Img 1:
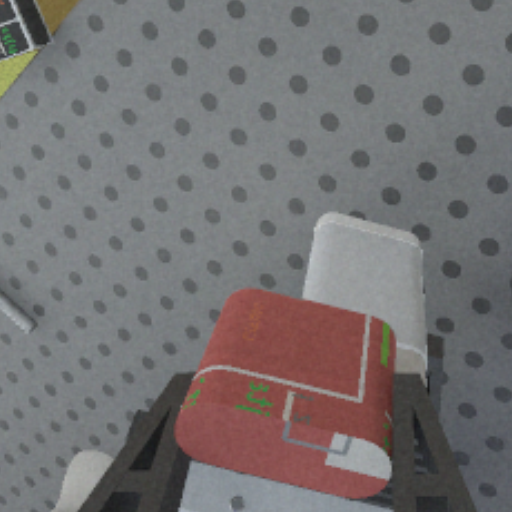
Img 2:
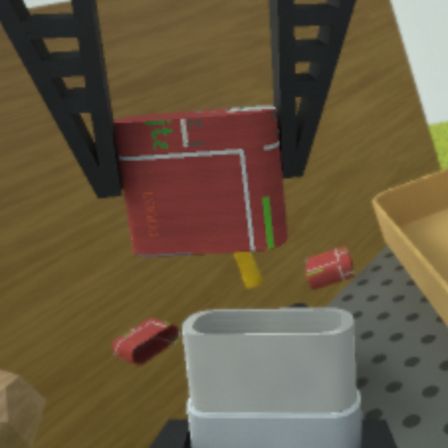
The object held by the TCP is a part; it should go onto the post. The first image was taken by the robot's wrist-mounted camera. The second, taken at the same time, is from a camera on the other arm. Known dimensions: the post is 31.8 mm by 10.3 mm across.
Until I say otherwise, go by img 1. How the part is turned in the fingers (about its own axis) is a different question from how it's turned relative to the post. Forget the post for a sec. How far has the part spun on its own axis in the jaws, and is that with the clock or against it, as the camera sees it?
16 degrees with the clock

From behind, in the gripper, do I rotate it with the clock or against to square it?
against

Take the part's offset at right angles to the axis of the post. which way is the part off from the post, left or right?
left

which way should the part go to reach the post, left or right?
right

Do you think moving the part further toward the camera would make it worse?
Yes

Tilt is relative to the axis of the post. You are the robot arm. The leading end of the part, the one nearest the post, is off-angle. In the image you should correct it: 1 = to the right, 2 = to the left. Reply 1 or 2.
2

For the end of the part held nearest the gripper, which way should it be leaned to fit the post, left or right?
right

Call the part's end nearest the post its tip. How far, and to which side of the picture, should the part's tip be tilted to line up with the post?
2° to the left

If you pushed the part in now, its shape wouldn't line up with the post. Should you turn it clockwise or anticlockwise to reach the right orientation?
Turn it clockwise.

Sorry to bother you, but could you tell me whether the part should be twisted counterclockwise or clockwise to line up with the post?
Clockwise

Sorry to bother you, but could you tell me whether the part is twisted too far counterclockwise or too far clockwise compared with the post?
Counterclockwise
